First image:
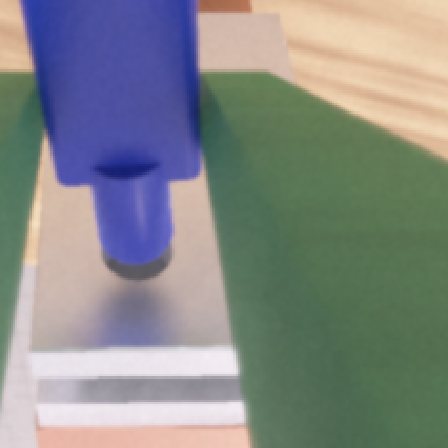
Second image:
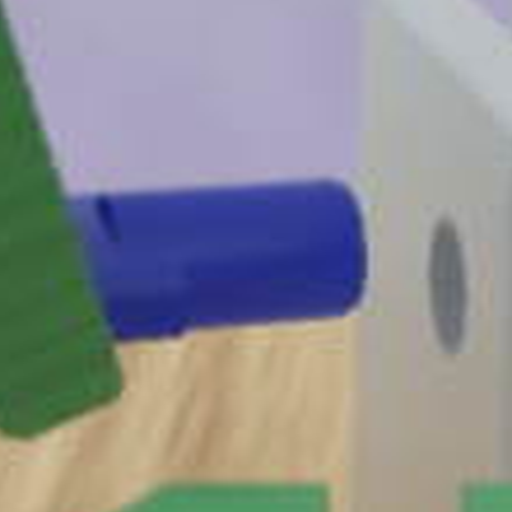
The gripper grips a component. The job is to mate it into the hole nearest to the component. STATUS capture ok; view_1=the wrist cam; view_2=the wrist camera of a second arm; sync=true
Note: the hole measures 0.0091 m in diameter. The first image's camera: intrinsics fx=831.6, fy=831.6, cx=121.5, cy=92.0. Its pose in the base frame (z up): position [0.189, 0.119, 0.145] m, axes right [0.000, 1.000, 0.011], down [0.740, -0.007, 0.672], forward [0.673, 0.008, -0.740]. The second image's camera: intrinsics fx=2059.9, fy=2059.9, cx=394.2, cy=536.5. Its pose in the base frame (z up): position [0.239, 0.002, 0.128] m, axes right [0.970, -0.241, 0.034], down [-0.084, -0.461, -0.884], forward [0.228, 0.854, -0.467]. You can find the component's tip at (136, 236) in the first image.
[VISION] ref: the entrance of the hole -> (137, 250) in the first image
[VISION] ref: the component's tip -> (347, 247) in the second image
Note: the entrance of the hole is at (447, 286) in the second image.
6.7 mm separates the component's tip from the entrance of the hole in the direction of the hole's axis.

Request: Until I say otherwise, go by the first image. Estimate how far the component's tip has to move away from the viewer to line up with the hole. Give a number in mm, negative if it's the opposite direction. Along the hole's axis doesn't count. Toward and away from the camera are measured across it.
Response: 3.1
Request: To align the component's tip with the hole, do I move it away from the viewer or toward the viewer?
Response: away
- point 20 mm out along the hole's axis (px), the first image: (139, 138)
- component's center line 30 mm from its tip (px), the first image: (113, 40)
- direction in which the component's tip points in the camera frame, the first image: [0.08, 0.73, 0.68]
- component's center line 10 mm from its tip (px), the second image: (192, 259)
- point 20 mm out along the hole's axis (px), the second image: (136, 304)
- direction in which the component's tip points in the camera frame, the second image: [0.95, -0.11, 0.30]
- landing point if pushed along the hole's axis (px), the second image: (450, 242)
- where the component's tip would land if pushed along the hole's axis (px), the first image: (135, 270)
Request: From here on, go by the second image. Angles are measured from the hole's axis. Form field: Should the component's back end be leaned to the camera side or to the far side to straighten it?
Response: The back end should be leaned 5° to the far side.
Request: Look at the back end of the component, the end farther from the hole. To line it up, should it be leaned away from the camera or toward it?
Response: Away
